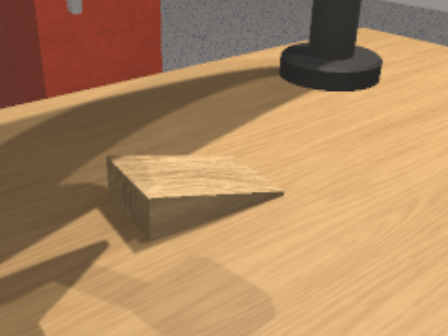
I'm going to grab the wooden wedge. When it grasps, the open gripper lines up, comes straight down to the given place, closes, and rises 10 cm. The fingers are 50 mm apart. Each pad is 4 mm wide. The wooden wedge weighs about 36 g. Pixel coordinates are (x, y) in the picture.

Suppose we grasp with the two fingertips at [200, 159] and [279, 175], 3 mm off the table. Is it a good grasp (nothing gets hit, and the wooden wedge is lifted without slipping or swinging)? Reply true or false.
false
